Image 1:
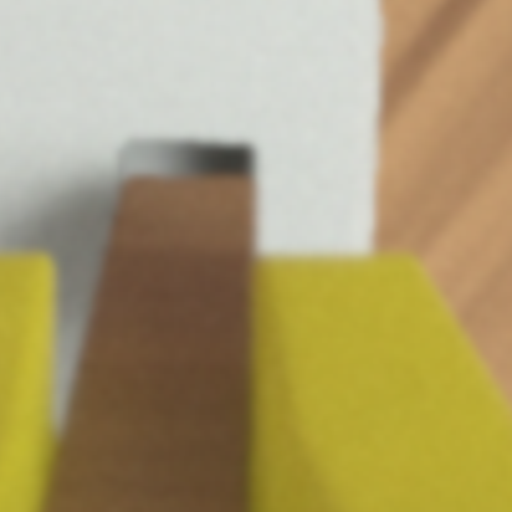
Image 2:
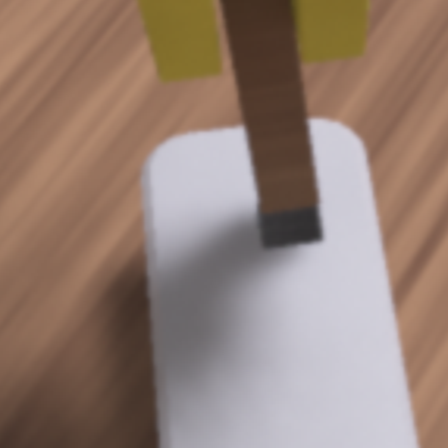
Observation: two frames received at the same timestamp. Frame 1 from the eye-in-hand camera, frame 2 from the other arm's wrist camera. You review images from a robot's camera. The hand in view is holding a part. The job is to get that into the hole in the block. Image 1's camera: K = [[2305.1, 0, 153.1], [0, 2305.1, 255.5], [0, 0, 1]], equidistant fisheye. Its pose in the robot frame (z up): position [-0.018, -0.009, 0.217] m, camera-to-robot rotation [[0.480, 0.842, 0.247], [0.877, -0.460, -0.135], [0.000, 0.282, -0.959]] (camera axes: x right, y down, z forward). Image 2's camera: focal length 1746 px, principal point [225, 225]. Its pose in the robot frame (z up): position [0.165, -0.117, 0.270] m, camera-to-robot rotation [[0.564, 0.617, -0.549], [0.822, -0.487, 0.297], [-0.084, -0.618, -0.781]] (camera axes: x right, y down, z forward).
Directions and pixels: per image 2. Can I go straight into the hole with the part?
No. Tilt the part's rear end 3 degrees right, pivoting on its tip. Then push it straight in.
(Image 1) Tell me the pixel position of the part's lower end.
[189, 241]
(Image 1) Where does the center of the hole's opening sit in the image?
[186, 207]
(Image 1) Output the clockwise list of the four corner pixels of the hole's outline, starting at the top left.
[120, 141], [255, 143], [252, 273], [118, 270]
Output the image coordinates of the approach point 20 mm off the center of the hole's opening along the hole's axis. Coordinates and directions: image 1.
[191, 290]
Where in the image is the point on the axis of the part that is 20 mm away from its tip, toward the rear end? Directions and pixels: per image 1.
[178, 333]
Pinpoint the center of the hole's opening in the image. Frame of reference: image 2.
[289, 220]
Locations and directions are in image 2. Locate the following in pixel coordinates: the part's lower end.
[287, 185]
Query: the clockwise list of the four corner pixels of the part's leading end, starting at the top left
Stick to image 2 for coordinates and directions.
[253, 167], [313, 158], [321, 204], [260, 214]
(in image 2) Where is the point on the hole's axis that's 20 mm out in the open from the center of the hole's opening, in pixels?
[282, 135]
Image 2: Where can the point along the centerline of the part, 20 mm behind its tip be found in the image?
[272, 97]
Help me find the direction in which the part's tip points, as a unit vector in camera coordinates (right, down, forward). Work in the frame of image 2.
[0.13, 0.61, 0.78]
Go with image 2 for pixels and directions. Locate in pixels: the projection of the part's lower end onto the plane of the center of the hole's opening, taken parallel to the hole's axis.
[290, 220]
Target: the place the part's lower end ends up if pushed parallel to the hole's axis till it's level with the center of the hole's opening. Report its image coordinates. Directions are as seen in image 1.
[187, 208]
